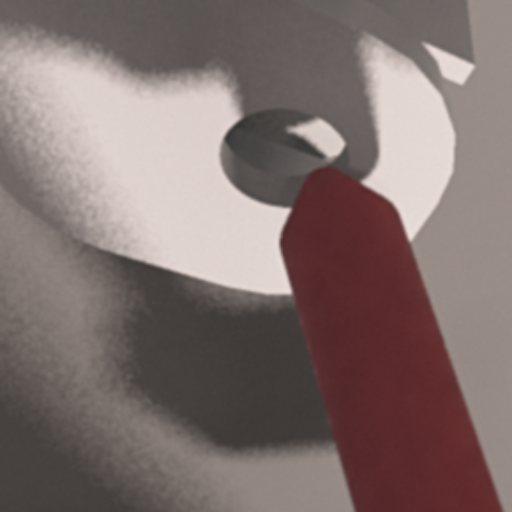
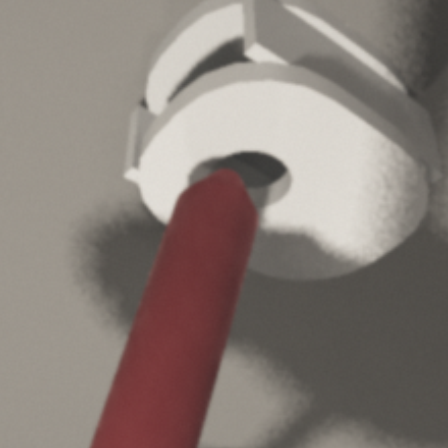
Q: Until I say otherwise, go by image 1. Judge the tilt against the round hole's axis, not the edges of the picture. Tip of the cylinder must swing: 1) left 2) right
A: 2
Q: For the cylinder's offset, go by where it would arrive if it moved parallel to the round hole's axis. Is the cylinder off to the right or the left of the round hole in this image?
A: The right
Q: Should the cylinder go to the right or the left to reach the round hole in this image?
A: The left
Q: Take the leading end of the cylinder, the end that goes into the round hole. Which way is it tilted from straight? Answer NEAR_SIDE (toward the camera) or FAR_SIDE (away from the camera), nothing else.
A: FAR_SIDE
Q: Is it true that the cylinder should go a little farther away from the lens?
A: No
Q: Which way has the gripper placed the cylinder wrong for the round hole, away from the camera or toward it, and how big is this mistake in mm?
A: Away from the camera, 1 mm.
